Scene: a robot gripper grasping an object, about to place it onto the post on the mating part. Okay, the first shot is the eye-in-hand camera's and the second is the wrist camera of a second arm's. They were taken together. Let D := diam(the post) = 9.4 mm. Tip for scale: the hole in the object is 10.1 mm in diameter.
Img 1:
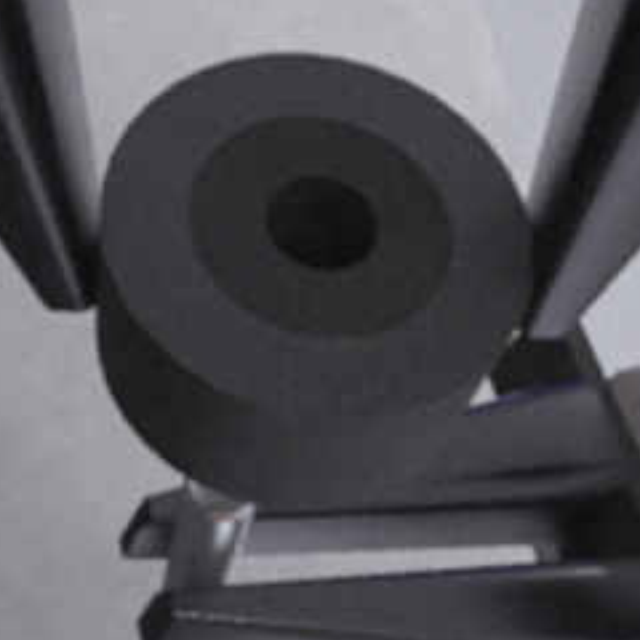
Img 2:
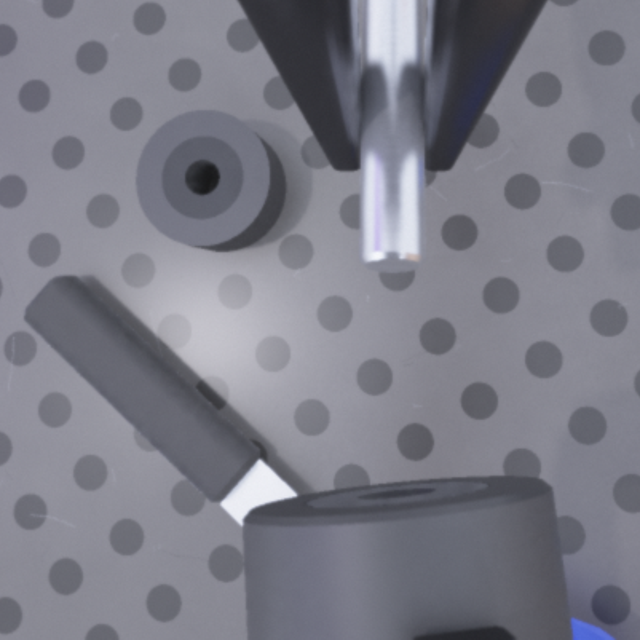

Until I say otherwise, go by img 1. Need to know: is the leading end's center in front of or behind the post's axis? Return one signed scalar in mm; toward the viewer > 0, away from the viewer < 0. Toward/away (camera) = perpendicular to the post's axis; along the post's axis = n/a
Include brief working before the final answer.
Img 1: leading end at (285, 339), post at (221, 485)
Img 2: leading end at (397, 493), post at (392, 265)
Let g be the gap along the axis, d the offset away from img 1's camera, and s the offset to the right in img 1
s ≈ 2.3 mm
In img 1 it looks 16.0 mm out along the axis: 0.51 g + 0.86 d - 0.01 s = 16.0
In img 2 it looks 28.7 mm out along the axis: 0.97 g - 0.12 d - 0.23 s = 28.7
Solving: g = 30.2 mm, d = 0.7 mm
=> -0.7
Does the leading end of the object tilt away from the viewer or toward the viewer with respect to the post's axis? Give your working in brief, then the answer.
Leading end at (285, 339)
10 mm back along its center line: (303, 284)
If it were straight, that would be at (305, 275)
The difference has a component of 8.5 px toward the viewer
At about 8.07 px/mm, that's 8.5 / 8.07 = 1.1 mm
Its back end leans asin(1.1 / 10) = 6° that way, so its leading end points away from the viewer
=> away
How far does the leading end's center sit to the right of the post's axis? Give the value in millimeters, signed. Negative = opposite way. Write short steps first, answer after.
Leading end at (285, 339), post at (221, 485)
Gap along the axis ≈ 30.4 mm
Pushed straight on, it lands at (241, 487)
Its miss has a component of 18.9 px to the right
Scale that way ≈ 8.15 px/mm
Offset = 18.9 / 8.15 = 2.3 mm
=> 2.3
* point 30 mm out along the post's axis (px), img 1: (262, 338)
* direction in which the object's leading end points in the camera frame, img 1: [-0.15, 0.41, 0.90]
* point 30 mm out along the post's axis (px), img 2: (392, 489)
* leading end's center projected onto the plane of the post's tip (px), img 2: (396, 261)
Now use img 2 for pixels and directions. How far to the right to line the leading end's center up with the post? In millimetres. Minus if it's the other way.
-0.6
